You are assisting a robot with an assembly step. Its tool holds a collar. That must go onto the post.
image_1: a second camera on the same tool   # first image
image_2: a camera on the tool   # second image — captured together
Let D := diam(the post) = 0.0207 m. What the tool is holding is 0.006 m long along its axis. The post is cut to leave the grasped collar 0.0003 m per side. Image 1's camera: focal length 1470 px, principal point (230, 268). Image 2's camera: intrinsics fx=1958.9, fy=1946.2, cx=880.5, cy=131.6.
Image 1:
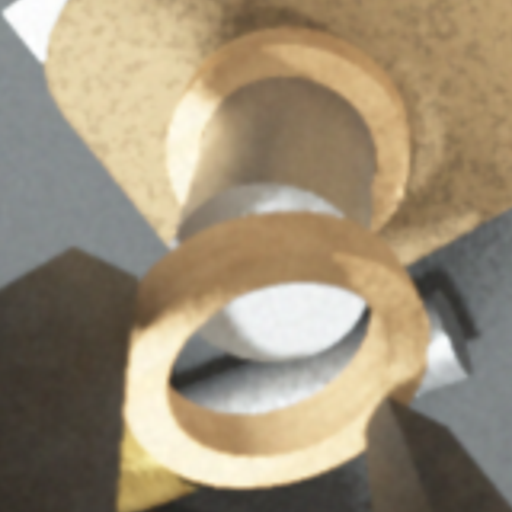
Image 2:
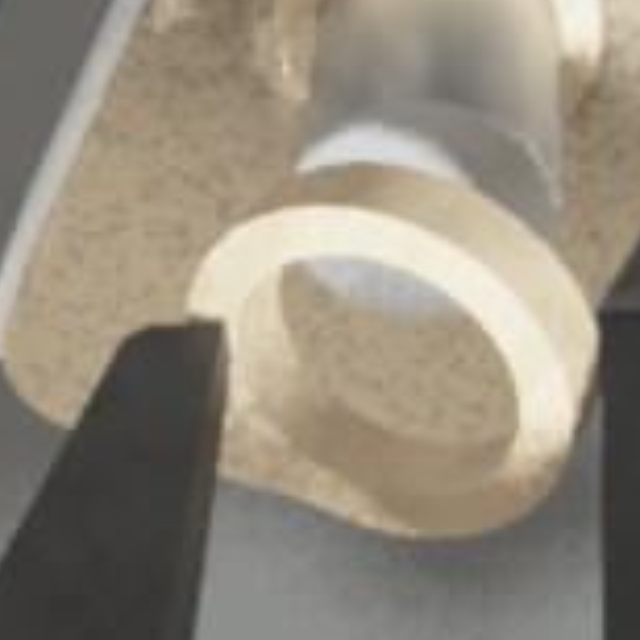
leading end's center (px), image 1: (263, 331)
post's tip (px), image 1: (267, 275)
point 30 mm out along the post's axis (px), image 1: (238, 448)
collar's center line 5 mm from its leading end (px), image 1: (276, 366)
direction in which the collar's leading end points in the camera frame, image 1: [-0.22, -0.62, 0.75]
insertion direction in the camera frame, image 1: [0.10, -0.48, 0.87]
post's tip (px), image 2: (423, 213)
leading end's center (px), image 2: (414, 328)
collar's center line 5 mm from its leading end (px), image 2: (384, 369)
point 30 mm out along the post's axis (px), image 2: (400, 477)
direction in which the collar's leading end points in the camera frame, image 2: [0.22, -0.50, 0.84]
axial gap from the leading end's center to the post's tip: 12.7 mm
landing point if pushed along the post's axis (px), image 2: (423, 227)
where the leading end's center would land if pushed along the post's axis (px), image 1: (274, 266)

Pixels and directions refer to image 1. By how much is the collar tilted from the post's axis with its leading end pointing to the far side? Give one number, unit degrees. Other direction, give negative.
-8

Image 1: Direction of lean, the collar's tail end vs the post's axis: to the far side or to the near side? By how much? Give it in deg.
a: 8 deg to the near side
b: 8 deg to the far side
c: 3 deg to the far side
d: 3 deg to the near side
b

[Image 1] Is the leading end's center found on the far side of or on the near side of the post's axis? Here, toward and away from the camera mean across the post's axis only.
near side

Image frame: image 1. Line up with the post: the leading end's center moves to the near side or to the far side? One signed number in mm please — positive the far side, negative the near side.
1.2
